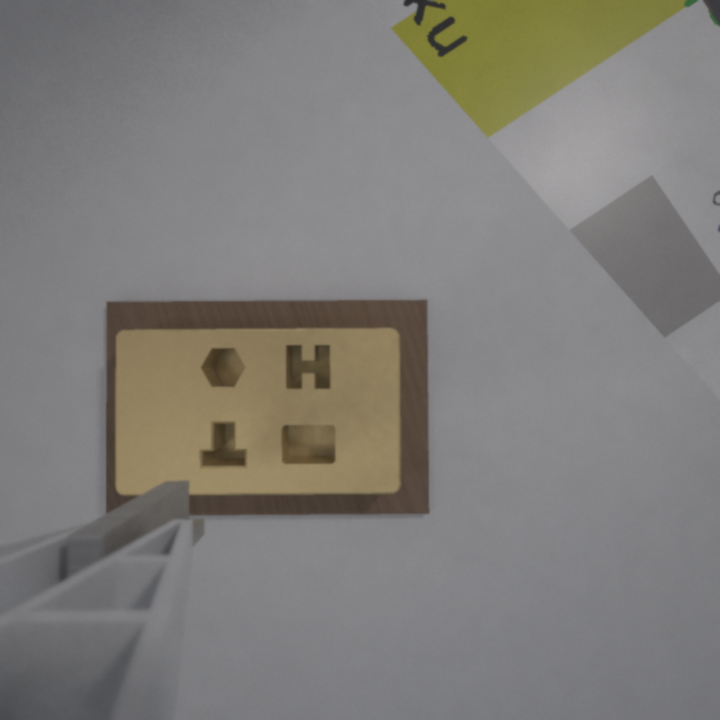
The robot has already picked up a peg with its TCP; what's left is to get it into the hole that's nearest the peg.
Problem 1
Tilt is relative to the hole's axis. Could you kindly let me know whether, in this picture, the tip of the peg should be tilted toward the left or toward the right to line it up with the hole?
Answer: The tip should be tilted toward the right.
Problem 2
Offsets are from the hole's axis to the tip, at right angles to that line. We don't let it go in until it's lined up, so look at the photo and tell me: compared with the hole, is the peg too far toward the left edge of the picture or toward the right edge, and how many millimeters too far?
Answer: Toward the right edge, 1.3 mm
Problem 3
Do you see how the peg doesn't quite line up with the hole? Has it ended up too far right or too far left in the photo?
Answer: It's ended up too far right.
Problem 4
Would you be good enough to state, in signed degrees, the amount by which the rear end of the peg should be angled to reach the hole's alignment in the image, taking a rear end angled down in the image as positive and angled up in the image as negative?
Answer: +2°
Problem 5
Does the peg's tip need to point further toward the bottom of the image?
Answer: No
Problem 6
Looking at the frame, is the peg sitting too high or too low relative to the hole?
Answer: Too low
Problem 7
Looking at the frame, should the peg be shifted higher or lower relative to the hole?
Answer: Higher
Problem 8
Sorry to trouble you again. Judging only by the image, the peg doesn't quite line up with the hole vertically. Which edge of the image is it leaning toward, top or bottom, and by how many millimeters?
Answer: Bottom, 8.4 mm
